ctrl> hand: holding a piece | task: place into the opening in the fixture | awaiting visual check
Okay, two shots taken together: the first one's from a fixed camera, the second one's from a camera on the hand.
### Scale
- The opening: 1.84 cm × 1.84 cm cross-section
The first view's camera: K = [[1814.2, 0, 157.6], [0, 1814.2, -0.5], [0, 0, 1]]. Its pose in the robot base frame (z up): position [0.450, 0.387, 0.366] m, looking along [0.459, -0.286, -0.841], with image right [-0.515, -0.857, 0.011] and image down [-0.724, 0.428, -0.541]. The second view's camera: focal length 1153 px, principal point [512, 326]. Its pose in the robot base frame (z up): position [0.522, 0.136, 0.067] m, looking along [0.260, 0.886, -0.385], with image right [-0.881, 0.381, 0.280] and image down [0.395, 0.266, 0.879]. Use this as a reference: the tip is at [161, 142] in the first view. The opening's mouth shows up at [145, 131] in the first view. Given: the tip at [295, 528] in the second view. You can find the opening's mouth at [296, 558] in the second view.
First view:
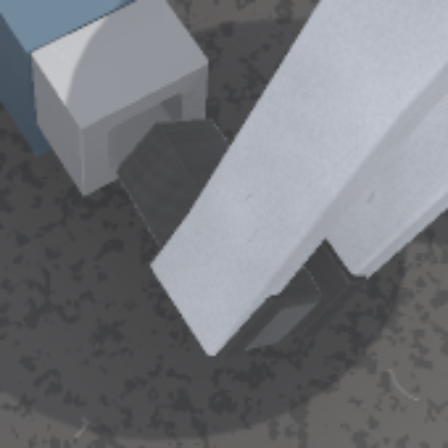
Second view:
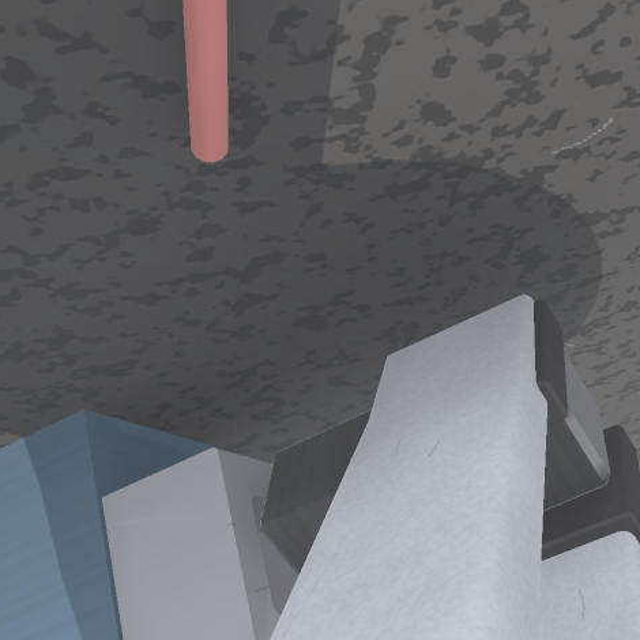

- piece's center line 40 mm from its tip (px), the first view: [254, 294]
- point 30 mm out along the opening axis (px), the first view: [219, 240]
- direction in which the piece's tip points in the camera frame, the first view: [-0.48, -0.76, 0.45]
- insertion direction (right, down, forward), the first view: [-0.51, -0.72, 0.46]
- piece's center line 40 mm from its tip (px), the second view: [530, 425]
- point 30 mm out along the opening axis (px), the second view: [467, 488]
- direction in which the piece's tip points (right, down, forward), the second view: [-0.89, 0.41, 0.21]
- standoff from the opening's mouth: 2.5 mm
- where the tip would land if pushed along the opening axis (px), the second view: [281, 534]
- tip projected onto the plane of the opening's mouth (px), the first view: [156, 133]
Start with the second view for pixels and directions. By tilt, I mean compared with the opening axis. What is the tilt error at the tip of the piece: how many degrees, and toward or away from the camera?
3° toward the camera
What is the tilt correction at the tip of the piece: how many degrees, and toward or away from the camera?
3° away from the camera
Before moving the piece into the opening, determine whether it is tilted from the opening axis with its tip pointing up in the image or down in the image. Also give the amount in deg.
down, 1 deg
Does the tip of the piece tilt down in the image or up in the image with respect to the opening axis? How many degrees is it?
down, 1 deg
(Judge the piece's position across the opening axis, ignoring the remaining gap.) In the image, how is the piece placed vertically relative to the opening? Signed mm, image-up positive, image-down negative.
+4.2 mm
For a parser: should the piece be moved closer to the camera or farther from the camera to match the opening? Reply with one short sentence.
It should be moved farther from the camera.
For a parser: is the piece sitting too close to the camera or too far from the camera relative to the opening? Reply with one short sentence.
It is too close to the camera.
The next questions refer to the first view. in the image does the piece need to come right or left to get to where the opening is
left
